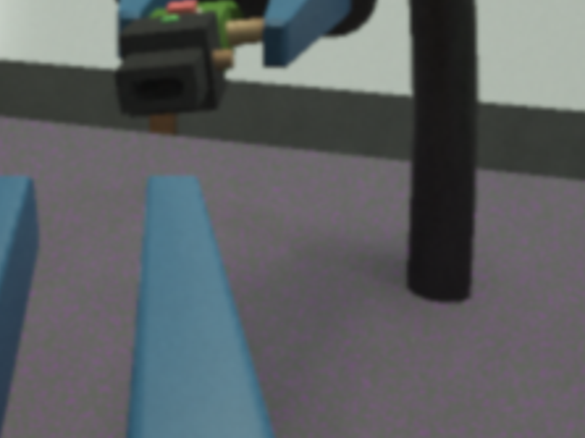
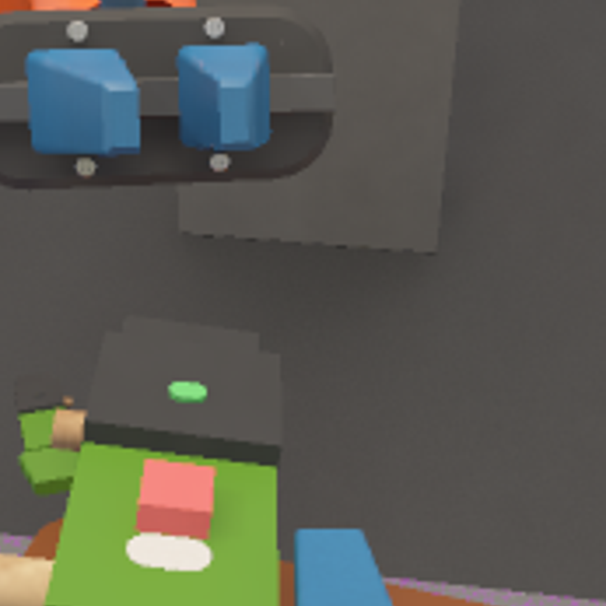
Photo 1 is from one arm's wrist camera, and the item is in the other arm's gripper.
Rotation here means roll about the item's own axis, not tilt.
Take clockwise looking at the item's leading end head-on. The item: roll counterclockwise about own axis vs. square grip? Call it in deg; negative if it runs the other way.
+9
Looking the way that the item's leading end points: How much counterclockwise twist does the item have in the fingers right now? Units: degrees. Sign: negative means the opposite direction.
-9
